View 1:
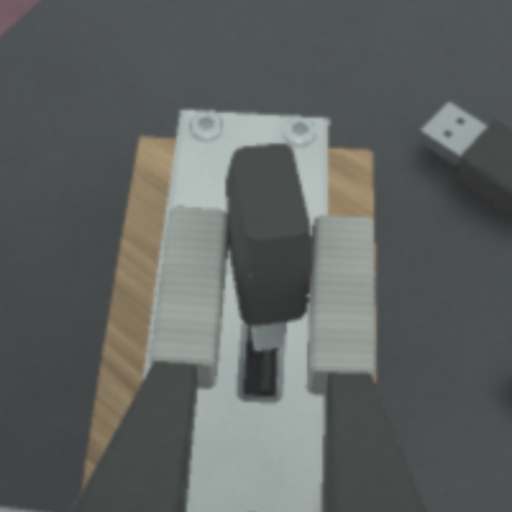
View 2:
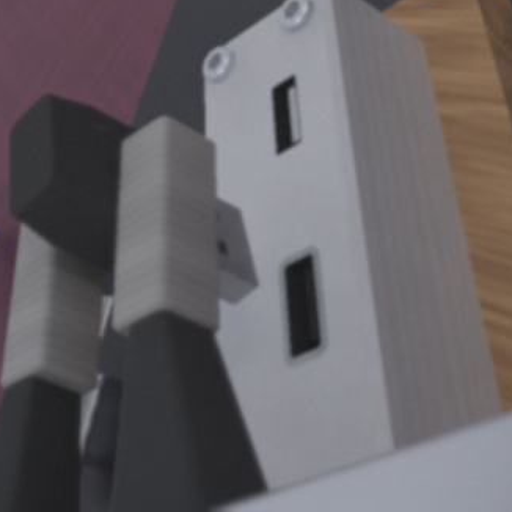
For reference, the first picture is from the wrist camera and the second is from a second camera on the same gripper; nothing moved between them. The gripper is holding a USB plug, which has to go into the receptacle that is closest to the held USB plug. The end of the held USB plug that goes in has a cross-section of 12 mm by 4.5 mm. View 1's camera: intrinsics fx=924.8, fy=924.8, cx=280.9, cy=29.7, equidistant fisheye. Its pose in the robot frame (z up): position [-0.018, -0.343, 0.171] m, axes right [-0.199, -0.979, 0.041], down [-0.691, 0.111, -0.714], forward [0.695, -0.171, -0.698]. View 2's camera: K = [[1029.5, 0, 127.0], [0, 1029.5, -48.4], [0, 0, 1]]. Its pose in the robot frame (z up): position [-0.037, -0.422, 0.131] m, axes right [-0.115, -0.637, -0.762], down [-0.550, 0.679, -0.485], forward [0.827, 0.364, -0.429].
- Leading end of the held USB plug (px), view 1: (263, 314)
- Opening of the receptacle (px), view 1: (261, 360)
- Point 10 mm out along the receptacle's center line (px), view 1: (263, 332)
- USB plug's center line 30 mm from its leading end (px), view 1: (269, 199)
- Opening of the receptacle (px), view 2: (302, 304)
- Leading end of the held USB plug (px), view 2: (238, 256)
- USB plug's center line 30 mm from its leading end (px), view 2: (46, 160)
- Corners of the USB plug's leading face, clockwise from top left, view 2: (218, 228), (241, 208), (260, 286), (234, 307)
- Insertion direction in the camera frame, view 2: [0.76, 0.49, 0.43]
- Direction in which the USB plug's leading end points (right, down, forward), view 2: [0.76, 0.49, 0.43]
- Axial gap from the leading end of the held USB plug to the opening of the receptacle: 1.11 cm
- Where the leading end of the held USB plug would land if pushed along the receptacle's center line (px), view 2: (299, 287)
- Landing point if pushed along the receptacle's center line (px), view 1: (261, 346)

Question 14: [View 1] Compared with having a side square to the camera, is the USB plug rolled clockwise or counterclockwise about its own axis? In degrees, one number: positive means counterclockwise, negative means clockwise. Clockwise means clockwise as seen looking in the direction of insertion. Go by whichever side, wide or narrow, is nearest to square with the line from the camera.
12

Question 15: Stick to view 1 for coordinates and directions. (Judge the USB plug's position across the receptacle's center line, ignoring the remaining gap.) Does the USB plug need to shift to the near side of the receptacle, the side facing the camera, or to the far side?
near

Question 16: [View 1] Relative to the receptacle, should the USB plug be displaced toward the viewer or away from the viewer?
Toward the viewer

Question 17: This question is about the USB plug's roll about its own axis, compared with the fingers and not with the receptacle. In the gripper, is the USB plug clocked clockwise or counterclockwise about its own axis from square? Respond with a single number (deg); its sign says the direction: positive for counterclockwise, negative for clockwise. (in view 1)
12

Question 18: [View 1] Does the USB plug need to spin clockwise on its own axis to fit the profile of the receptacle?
Yes

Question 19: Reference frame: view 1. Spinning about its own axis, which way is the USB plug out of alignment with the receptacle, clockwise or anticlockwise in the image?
It's out anticlockwise.
